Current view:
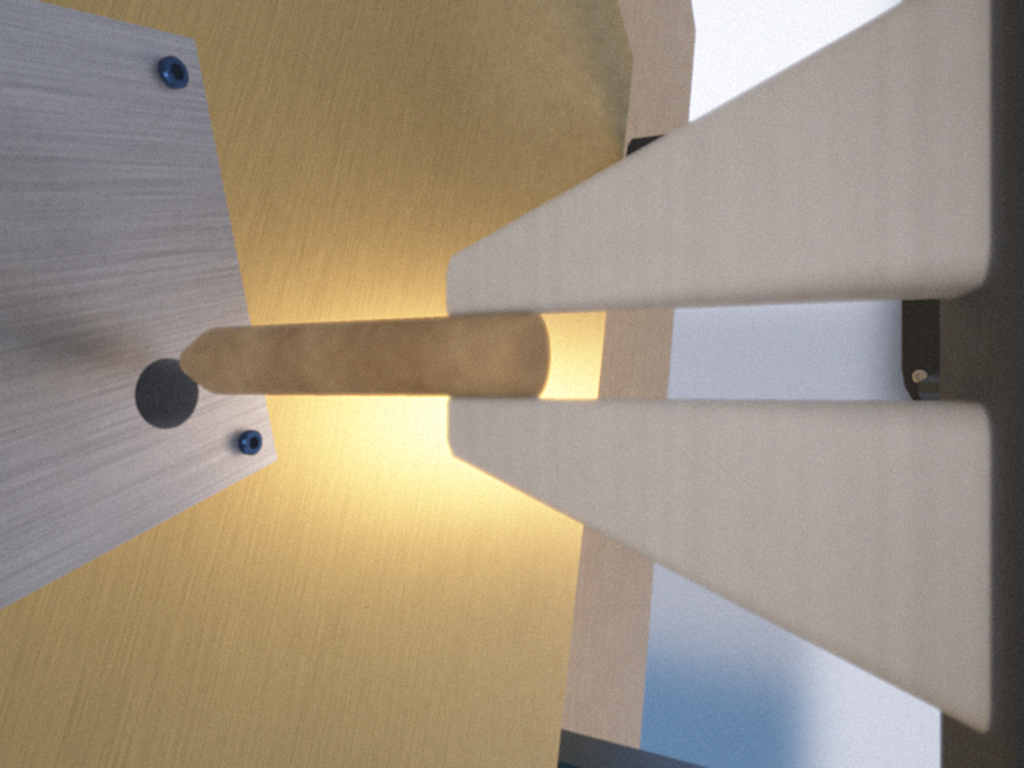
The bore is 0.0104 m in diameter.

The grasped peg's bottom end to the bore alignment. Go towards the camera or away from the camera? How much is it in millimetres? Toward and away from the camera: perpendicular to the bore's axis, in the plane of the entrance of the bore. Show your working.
Tip at [191, 361], bore at [168, 393]
Gap along the axis ≈ 5.0 mm
Pushed straight in, it lands at [167, 360]
Its miss has a component of 2.8 px towards the camera
Scale that way ≈ 6.19 px/mm
Offset = 2.8 / 6.19 = 0.5 mm
Final answer: 0.5 mm away

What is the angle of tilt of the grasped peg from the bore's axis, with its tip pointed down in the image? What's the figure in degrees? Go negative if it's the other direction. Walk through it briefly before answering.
Tip at [191, 361]
50 mm back along its center line: [516, 355]
If it were straight, that would be at [516, 368]
The difference has a component of 13.2 px up in the image
At about 9.1 px/mm, that's 13.2 / 9.1 = 1.5 mm
Its back end leans asin(1.5 / 50) = 2° that way, so its tip points down in the image
Final answer: +2

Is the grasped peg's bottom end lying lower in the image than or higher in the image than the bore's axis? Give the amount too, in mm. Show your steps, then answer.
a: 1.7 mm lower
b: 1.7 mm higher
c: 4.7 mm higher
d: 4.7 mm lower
Tip at [191, 361], bore at [168, 393]
Gap along the axis ≈ 5.0 mm
Pushed straight in, it lands at [167, 360]
Its miss has a component of 32.5 px up in the image
Scale that way ≈ 6.89 px/mm
Offset = 32.5 / 6.89 = 4.7 mm
Final answer: c
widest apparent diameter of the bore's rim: 71 px
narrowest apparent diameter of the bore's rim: 64 px
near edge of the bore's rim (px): [134, 393]
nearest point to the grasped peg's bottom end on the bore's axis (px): [193, 394]
